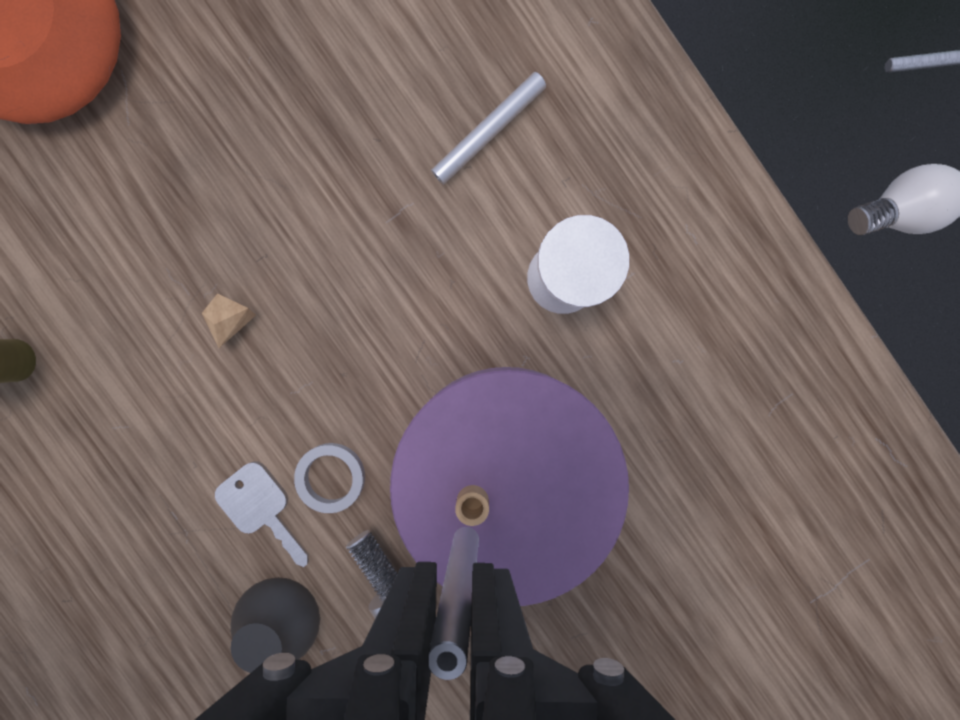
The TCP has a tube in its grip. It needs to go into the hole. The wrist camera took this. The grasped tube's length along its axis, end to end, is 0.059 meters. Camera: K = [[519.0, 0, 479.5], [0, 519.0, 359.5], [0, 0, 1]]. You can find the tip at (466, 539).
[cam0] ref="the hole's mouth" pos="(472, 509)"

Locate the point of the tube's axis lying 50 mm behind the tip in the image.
(451, 634)
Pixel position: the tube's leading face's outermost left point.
(453, 537)
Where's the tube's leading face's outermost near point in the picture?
(467, 526)
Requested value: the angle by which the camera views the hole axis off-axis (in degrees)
18.1°
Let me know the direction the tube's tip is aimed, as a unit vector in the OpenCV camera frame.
[0.04, -0.06, 1.00]
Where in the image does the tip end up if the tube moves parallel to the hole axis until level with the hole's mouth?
(469, 507)
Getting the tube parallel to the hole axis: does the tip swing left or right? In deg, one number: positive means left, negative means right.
1.4
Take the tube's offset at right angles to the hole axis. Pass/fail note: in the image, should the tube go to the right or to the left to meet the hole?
To the right
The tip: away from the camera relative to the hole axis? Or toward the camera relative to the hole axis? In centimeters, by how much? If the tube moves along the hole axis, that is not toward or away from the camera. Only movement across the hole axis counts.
Toward, 0.05 cm
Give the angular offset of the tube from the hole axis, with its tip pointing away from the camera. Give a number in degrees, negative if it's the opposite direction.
-1.8
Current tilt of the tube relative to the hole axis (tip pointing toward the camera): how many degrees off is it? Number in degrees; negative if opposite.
1.8
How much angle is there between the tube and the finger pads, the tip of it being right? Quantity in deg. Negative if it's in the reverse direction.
2.7
